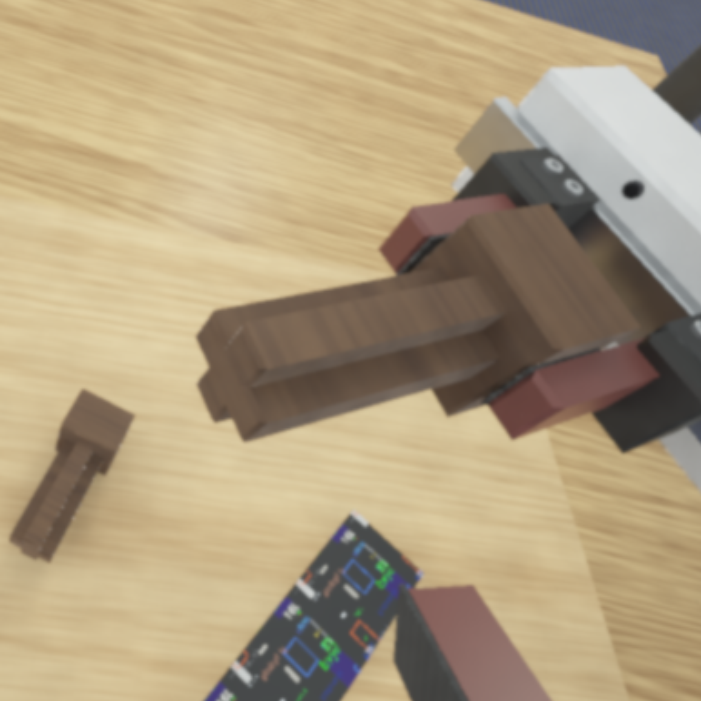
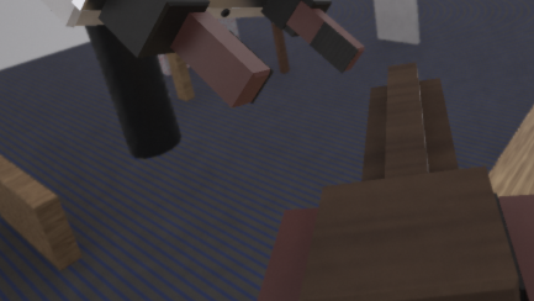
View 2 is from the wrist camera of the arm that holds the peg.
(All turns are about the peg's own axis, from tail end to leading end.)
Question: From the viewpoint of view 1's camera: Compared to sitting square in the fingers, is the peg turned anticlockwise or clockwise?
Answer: clockwise
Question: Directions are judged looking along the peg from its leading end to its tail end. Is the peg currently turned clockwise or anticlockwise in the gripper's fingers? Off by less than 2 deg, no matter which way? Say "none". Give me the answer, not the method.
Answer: clockwise
